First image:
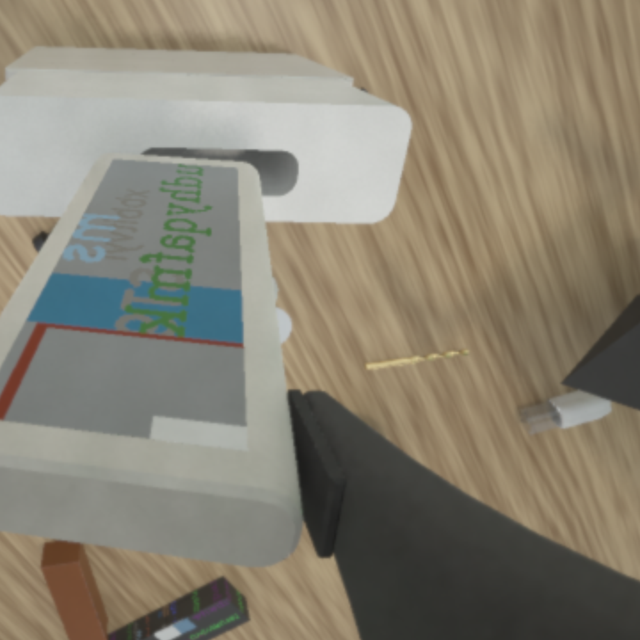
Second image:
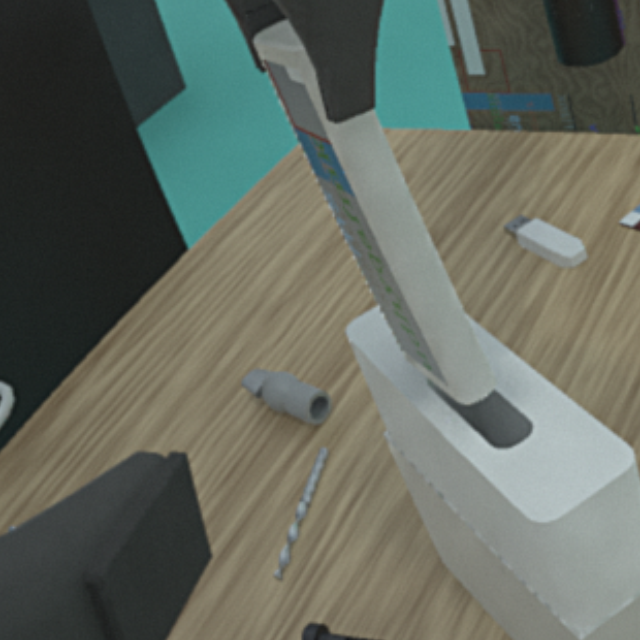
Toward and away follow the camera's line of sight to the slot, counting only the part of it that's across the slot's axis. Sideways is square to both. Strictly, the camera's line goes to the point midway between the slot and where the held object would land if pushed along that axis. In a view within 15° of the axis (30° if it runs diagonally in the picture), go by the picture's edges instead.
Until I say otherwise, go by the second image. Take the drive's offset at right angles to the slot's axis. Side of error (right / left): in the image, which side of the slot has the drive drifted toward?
Left
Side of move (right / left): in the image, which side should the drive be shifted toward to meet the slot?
Right
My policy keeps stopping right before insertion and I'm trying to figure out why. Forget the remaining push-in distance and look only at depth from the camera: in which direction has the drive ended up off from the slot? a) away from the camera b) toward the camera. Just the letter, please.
a
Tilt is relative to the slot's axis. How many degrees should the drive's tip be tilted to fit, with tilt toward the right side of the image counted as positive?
-6°
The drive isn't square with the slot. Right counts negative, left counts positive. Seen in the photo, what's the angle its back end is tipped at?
6°
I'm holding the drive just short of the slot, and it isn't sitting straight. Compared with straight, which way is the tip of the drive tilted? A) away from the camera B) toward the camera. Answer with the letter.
B
